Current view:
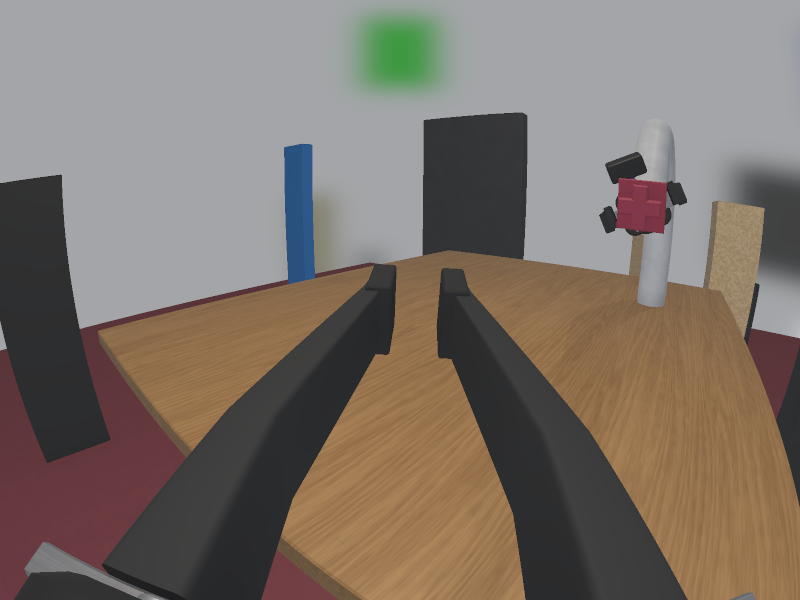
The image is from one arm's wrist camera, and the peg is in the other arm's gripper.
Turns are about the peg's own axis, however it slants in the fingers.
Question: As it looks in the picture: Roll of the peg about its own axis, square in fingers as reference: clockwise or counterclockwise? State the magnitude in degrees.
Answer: 26 degrees clockwise

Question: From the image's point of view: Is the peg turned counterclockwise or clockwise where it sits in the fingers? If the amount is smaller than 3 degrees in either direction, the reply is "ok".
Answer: clockwise

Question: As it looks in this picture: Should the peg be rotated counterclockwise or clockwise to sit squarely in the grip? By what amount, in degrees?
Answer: 26 degrees counterclockwise

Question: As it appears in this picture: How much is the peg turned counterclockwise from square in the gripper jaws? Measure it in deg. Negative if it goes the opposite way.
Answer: -26
